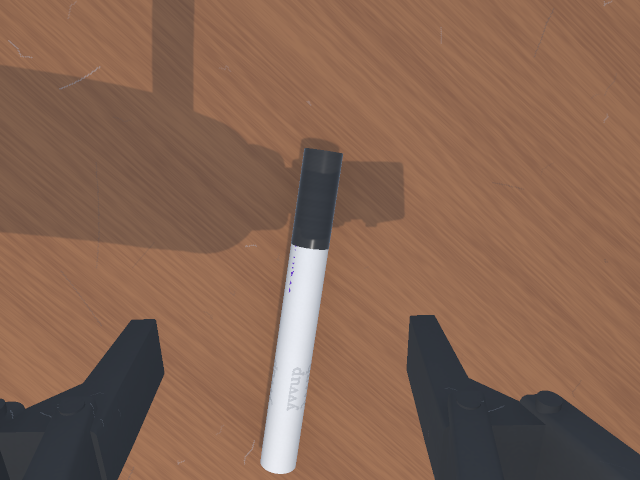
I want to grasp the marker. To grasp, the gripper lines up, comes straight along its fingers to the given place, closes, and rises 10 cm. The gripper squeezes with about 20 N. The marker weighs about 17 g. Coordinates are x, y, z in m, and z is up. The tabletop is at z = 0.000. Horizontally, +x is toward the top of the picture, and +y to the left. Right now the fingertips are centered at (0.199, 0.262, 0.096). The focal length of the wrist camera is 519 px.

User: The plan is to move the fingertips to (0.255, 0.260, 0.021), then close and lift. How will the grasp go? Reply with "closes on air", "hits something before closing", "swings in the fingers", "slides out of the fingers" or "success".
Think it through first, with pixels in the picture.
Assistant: Open fingertips: (219, 141) and (385, 138)
Their height above the table: 0.021 m
Way in: clear.
Between the pads: nothing. They close 0.003 m short of it.
Answer: closes on air
